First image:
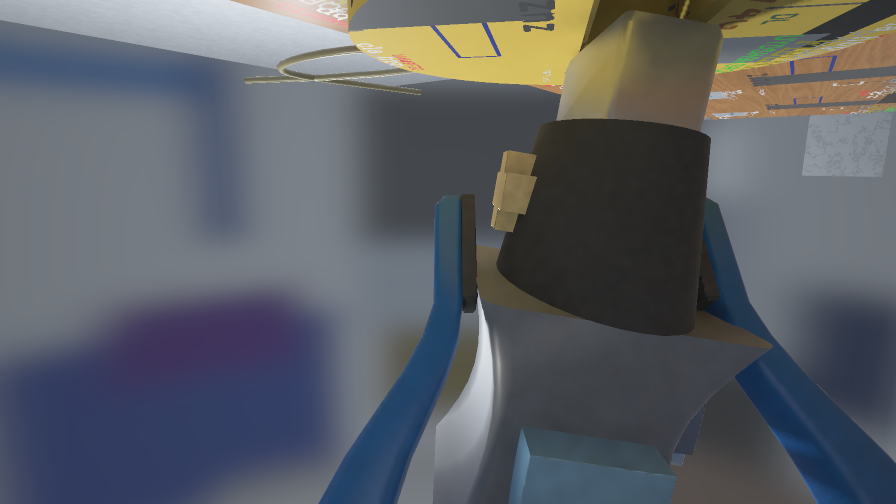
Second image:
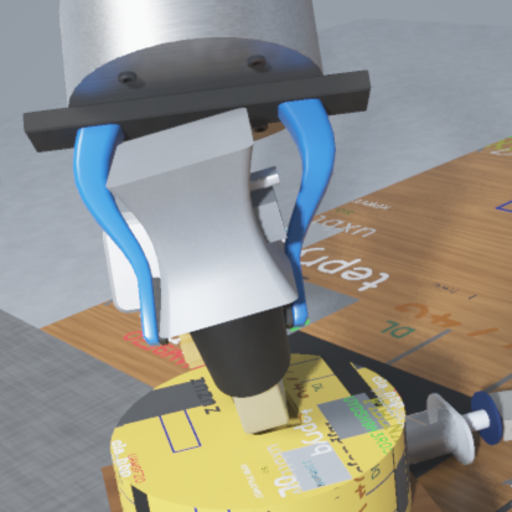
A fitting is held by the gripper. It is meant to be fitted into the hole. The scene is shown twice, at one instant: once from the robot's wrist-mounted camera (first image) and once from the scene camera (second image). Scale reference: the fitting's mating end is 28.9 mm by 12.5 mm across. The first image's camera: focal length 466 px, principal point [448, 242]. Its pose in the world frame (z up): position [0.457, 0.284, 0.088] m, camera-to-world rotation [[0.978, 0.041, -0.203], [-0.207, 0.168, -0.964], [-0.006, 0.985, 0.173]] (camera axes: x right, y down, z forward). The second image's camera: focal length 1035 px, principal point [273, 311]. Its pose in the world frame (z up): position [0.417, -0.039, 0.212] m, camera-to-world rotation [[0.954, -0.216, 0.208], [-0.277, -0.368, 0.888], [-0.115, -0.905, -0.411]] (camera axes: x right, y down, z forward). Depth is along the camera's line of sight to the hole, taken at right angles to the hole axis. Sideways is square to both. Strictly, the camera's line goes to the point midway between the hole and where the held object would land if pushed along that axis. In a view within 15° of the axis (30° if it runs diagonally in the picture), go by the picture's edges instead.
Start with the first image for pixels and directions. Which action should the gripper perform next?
Tilt the fitting's back end 8 degrees to the right and 4 degrees further from the camera, pivoting on its tip. Twist it 12 degrees anticlockwise, as seen from its back end. Move the fitting 1.3 mm to the right and 3.4 mm nearer to the camera. Then slide it straight in.
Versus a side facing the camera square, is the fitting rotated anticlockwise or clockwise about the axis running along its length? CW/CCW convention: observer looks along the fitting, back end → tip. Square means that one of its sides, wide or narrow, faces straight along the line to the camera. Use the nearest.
Clockwise
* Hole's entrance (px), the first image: [642, 28]
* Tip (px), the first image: [631, 47]
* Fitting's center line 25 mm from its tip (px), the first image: [596, 212]
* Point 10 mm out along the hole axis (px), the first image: [637, 102]
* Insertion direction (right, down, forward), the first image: [0.01, -0.98, -0.17]
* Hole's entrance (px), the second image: [264, 403]
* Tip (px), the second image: [264, 404]
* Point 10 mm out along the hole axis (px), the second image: [260, 371]
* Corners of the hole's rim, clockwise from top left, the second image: [227, 385], [272, 374], [303, 422], [254, 434]
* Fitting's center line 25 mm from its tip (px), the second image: [238, 325]
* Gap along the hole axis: 1.7 mm
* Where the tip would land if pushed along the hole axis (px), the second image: [265, 409]
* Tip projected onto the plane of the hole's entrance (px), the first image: [632, 35]
